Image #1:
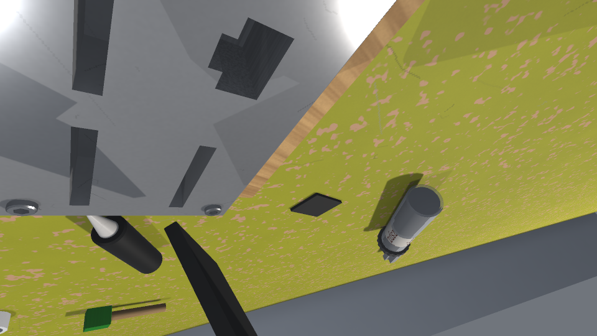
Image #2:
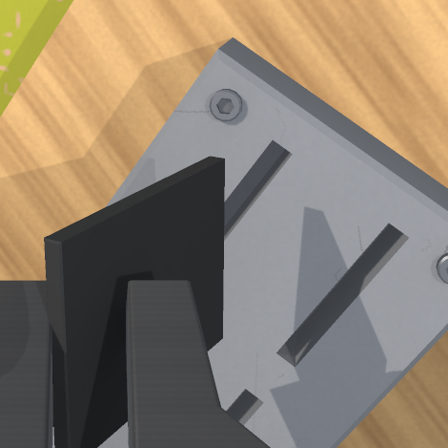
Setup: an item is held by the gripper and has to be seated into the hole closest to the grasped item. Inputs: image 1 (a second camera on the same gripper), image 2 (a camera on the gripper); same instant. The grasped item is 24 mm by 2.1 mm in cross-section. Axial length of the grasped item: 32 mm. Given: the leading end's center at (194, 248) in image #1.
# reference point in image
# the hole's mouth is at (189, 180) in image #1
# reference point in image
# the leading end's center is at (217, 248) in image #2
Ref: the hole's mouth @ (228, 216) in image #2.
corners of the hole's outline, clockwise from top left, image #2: (272, 139), (292, 154), (187, 287), (169, 273)
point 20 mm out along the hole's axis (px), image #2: (211, 263)
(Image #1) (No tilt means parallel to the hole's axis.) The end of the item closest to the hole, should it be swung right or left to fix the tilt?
It should be swung right.
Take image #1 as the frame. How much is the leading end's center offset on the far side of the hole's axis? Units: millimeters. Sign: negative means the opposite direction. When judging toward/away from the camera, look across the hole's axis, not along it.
+0.3
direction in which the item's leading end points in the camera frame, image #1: [-0.60, -0.65, 0.47]
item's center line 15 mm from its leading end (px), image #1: (231, 317)
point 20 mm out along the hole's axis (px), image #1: (197, 271)
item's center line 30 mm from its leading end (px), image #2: (70, 349)
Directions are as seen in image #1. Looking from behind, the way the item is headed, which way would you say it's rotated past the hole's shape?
Counterclockwise.
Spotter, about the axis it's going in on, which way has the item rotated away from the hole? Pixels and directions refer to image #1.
Counterclockwise
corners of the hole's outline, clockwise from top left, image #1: (199, 145), (216, 147), (182, 207), (168, 207)
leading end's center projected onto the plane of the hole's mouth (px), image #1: (189, 181)
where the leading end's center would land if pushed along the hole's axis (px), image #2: (229, 214)
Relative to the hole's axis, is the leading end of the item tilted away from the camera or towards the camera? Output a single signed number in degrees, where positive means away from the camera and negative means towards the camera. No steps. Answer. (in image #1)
+9.8
